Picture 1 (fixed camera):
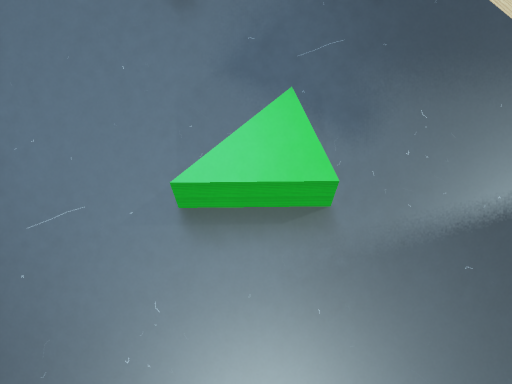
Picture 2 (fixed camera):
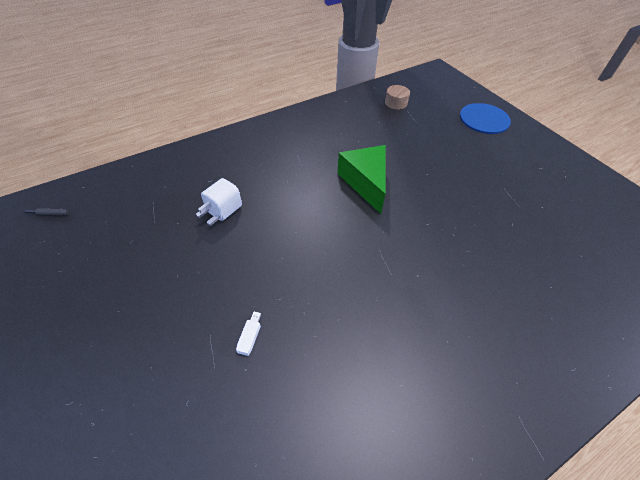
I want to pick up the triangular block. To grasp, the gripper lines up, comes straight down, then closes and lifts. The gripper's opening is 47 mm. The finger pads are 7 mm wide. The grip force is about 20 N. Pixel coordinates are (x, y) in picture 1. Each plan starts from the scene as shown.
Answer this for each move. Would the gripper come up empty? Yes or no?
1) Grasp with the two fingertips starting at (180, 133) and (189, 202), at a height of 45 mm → Yes
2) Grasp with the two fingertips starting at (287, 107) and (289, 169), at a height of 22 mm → Yes
